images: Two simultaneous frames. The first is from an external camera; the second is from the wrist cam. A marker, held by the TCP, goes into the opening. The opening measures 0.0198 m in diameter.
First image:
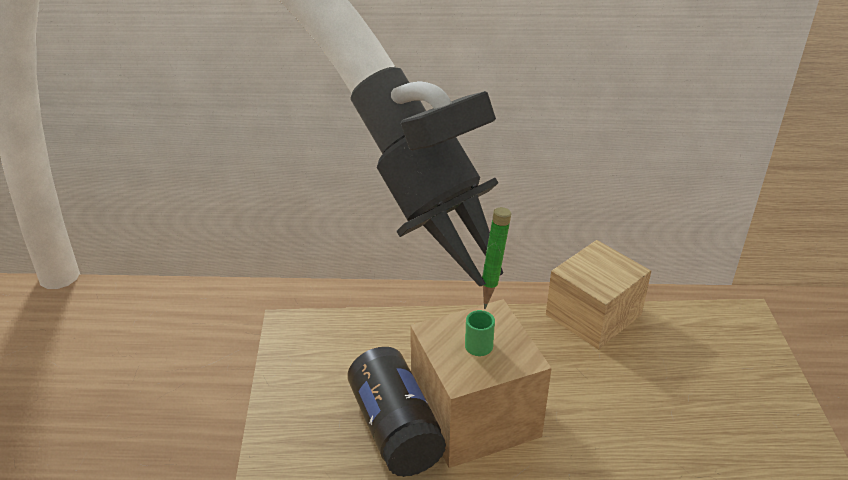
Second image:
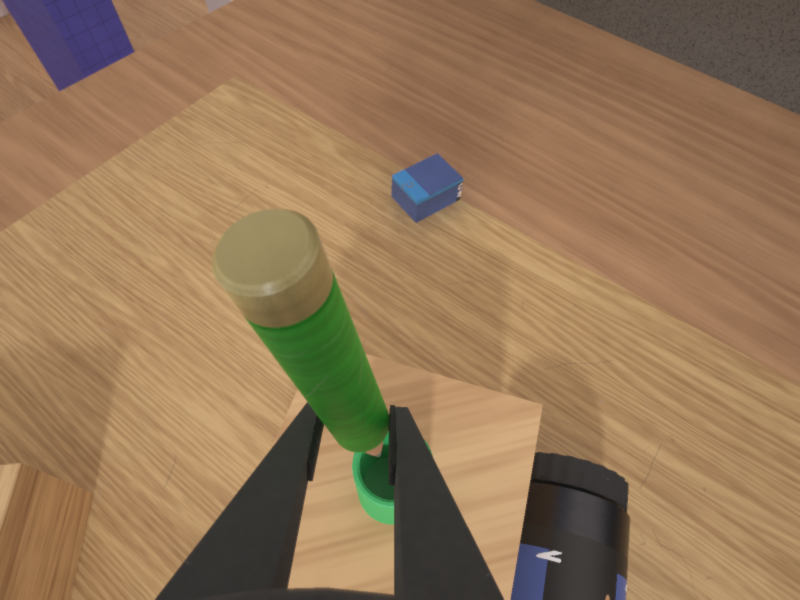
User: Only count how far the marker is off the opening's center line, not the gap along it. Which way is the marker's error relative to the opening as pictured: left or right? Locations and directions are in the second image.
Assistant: Left
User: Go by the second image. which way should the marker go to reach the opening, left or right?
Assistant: right
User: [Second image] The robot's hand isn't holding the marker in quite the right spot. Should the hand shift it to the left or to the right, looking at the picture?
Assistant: It should shift it to the right.
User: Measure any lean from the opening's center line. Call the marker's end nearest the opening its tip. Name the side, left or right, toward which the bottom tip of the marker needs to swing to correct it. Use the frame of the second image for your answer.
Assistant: left
